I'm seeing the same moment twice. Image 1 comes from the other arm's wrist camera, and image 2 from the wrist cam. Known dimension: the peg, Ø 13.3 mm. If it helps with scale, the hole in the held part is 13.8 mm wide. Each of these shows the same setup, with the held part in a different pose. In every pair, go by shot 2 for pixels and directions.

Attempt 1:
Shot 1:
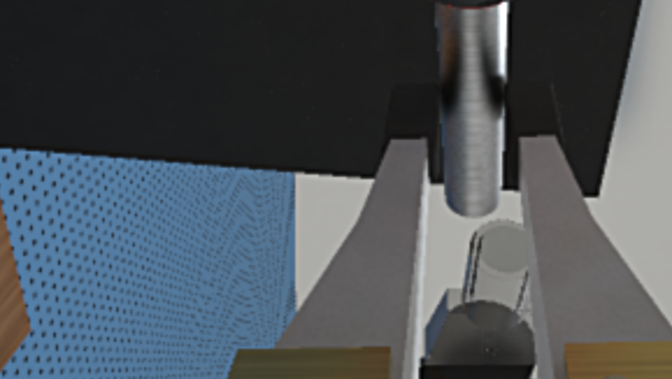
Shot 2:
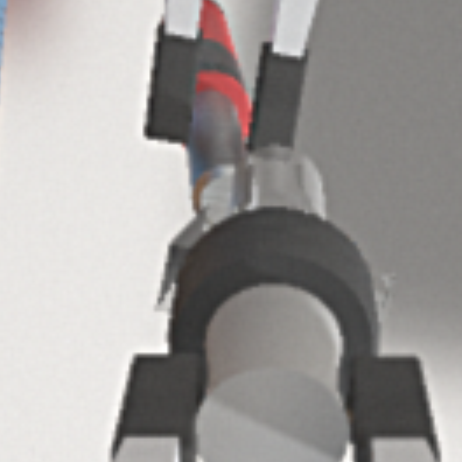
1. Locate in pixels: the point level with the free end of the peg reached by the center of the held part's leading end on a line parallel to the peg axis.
(270, 175)

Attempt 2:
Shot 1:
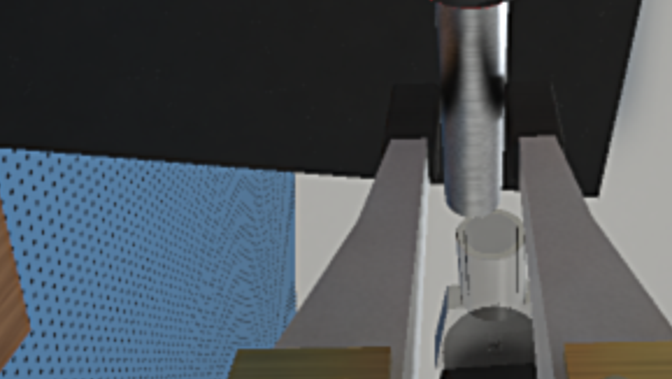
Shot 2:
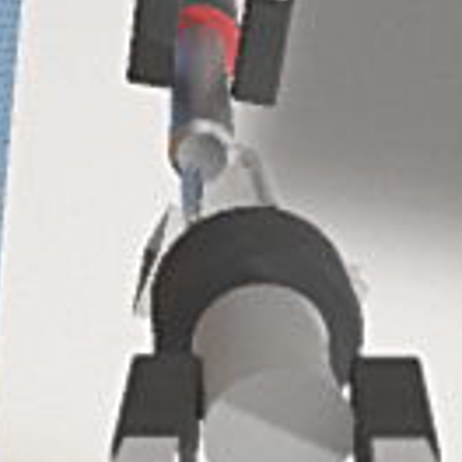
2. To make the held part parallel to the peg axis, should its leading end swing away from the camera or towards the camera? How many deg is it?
5 deg towards
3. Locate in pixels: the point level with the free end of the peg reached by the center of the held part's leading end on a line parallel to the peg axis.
(224, 160)

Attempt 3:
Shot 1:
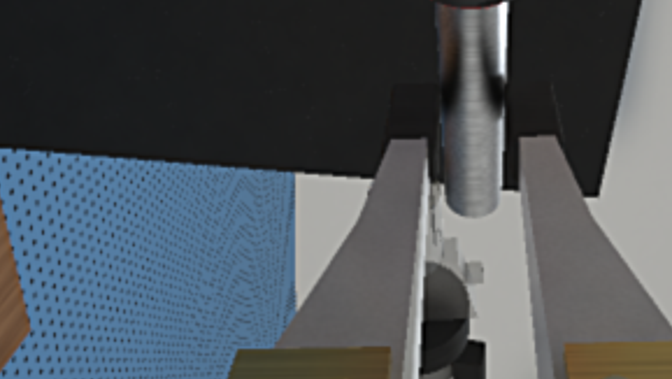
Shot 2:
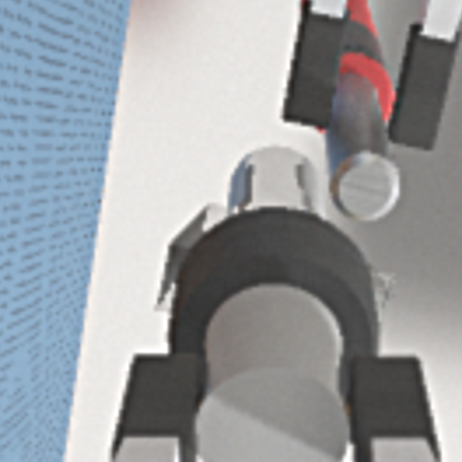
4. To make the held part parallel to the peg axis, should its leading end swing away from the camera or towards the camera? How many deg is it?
0 deg
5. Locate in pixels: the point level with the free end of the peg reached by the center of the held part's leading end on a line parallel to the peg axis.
(275, 191)

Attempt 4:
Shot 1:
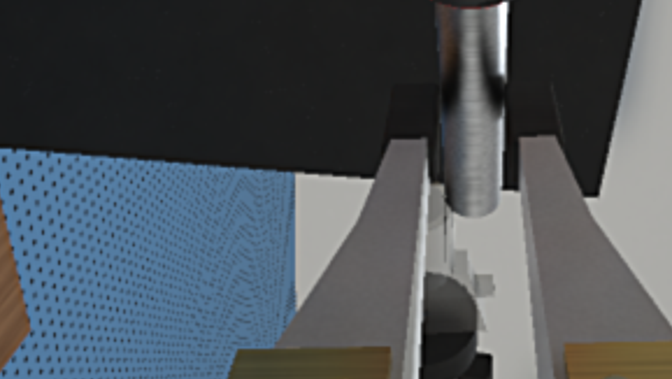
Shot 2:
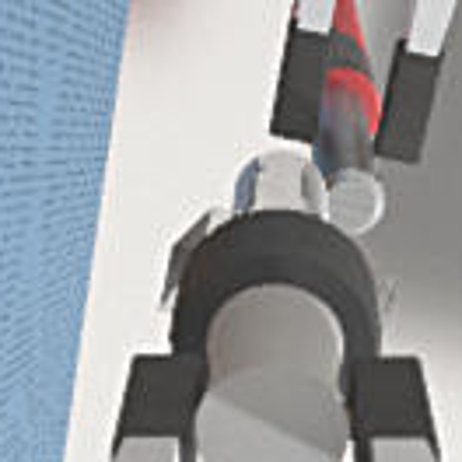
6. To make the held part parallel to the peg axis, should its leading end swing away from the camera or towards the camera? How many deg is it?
1 deg towards
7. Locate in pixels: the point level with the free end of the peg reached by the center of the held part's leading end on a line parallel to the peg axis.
(280, 194)

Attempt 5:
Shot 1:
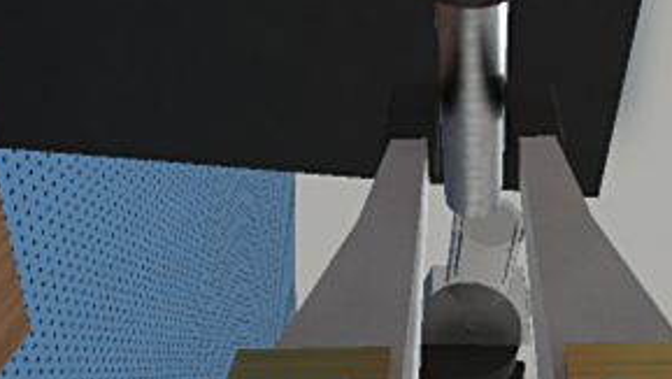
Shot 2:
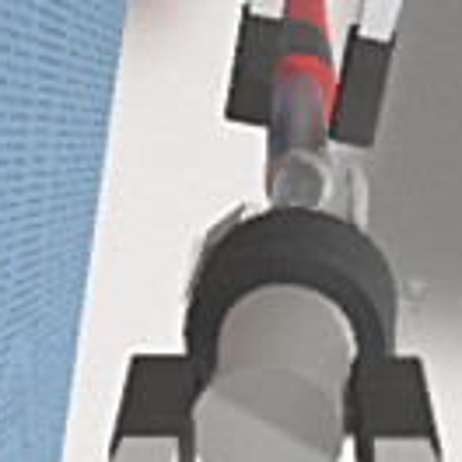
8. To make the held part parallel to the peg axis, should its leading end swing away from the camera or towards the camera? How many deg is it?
1 deg towards
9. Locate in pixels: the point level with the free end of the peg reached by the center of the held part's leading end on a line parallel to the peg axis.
(320, 182)
